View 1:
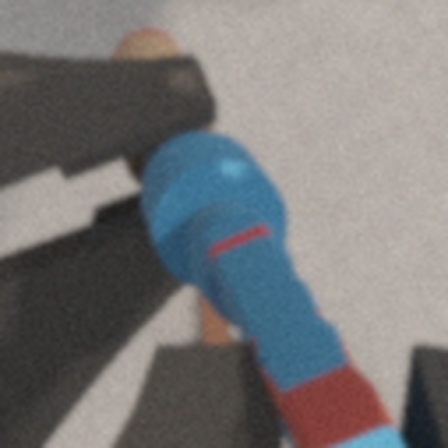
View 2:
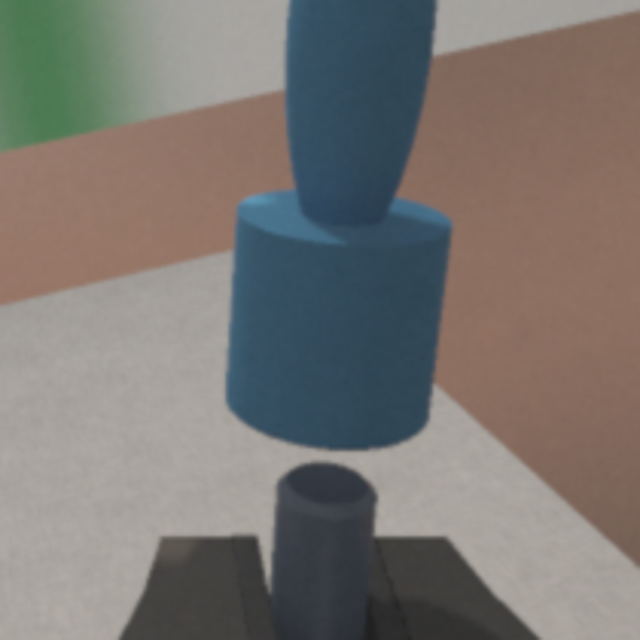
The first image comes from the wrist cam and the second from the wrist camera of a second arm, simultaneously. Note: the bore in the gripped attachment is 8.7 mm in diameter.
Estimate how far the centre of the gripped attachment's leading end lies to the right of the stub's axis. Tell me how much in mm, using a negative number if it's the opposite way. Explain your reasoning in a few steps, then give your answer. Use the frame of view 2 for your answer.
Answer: Leading end at [325, 406], stub at [327, 482]
Gap along the axis ≈ 5.5 mm
Pushed straight on, it lands at [320, 465]
Its miss has a component of 8.2 px to the left
Scale that way ≈ 12.59 px/mm
Offset = 8.2 / 12.59 = 0.7 mm
Final answer: -0.7

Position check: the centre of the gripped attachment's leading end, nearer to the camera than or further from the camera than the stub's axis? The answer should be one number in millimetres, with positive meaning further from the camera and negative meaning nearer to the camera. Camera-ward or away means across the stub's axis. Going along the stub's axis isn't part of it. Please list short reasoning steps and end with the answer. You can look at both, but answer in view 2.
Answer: View 2: leading end at [325, 406], stub at [327, 482]
View 1: leading end at [202, 191], stub at [180, 188]
Let g be the gap along the axis, d the offset away from view 2's camera, and s the offset to the right in view 2
s ≈ -0.7 mm
In view 2 it looks 6.0 mm out along the axis: 0.86 g + 0.52 d = 6.0
In view 1 it looks 2.6 mm across the axis (right is positive): 1.0 d - 0.1 s = 2.6
Solving: g = 5.4 mm, d = 2.5 mm
Final answer: 2.5

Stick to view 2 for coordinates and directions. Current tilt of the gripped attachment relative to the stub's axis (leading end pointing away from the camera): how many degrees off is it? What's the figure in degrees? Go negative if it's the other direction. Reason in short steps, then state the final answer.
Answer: Leading end at [325, 406]
20 mm back along its center line: [347, 164]
If it were straight, that would be at [344, 167]
The difference has a component of 3.8 px further from the camera
At about 3.59 px/mm, that's 3.8 / 3.59 = 1.1 mm
Its tail end leans asin(1.1 / 20) = 3° that way, so its leading end points nearer to the camera
Final answer: -3

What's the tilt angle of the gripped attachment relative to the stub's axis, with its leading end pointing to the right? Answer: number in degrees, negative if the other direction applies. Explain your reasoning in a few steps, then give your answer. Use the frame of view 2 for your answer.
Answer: Leading end at [325, 406]
20 mm back along its center line: [347, 164]
If it were straight, that would be at [344, 167]
The difference has a component of 3.0 px to the right
At about 13.65 px/mm, that's 3.0 / 13.65 = 0.2 mm
Its tail end leans asin(0.2 / 20) = 1° that way, so its leading end points to the left
Final answer: -1
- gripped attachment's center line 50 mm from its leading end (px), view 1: [276, 331]
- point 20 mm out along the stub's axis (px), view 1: [192, 231]
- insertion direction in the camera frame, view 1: [-0.03, -0.13, 0.99]
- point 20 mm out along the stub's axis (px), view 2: [346, 248]
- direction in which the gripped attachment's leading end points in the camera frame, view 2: [-0.02, 0.95, 0.31]
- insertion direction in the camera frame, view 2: [0.00, 0.94, 0.35]
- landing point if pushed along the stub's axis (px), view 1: [198, 181]
